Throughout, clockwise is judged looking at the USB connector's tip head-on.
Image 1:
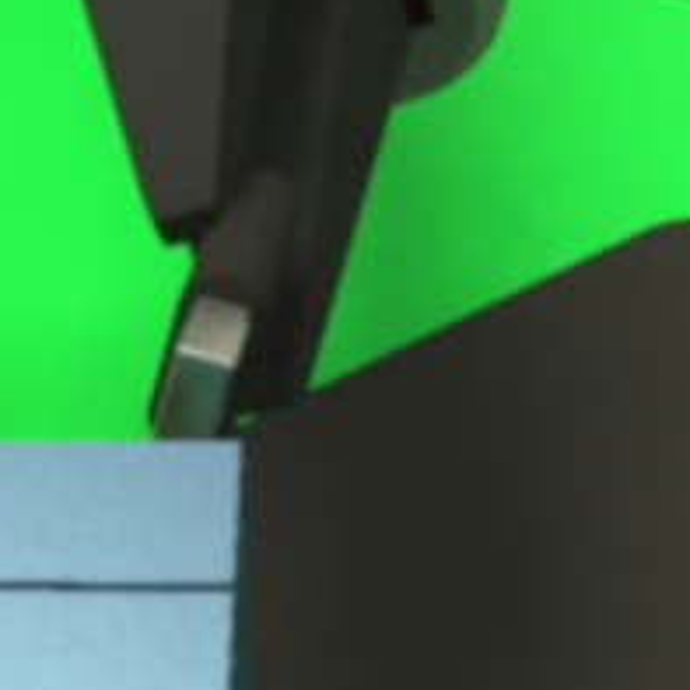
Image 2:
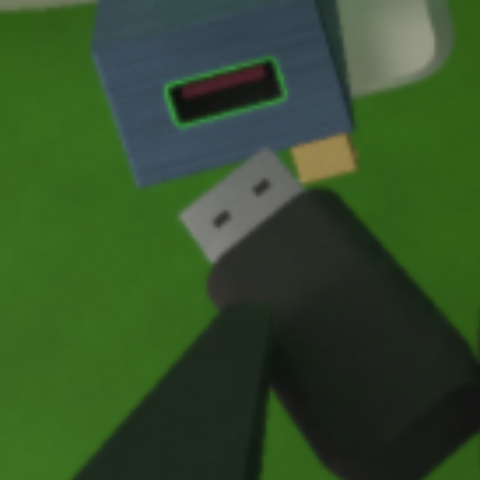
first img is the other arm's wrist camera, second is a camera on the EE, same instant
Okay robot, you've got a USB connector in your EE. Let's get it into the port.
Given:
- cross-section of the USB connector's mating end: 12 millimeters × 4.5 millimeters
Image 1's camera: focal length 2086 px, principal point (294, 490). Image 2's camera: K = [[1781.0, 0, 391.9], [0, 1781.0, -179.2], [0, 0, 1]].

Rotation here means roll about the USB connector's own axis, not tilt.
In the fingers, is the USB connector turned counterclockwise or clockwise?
Clockwise

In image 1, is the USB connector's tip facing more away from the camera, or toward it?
Toward
